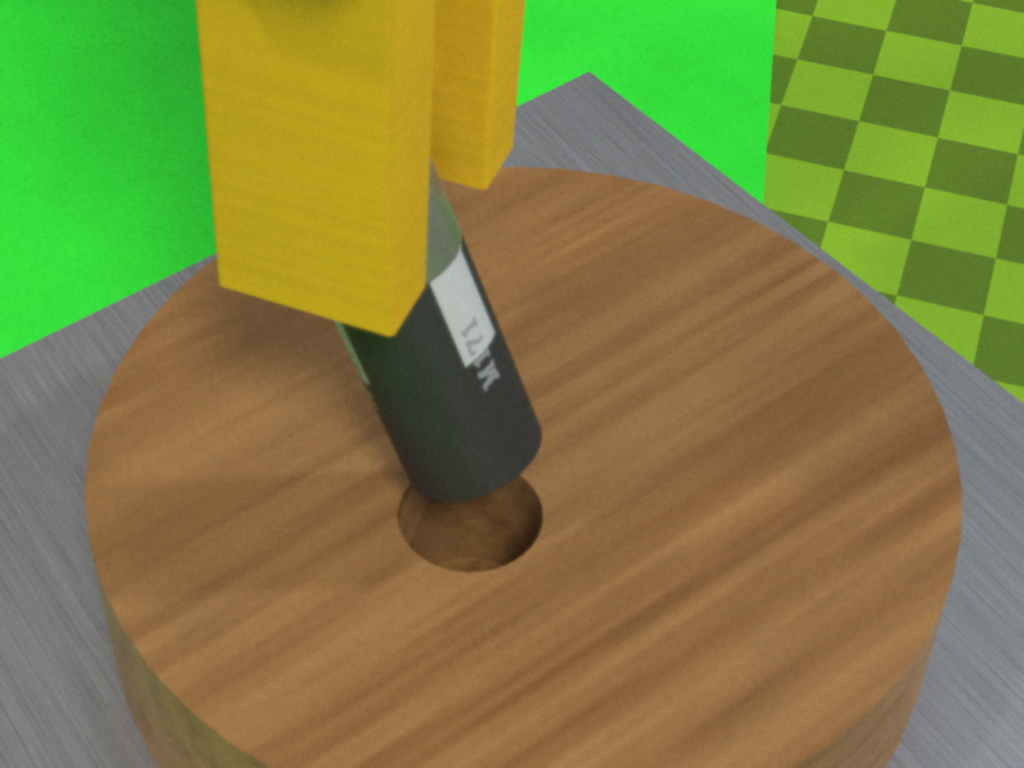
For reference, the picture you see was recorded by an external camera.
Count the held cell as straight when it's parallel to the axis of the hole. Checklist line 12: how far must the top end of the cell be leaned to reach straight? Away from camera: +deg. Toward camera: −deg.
-9.9°

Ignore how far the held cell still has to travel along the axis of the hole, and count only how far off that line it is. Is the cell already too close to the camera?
No

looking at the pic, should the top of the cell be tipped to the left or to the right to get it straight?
right

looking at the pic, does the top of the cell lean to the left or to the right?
left
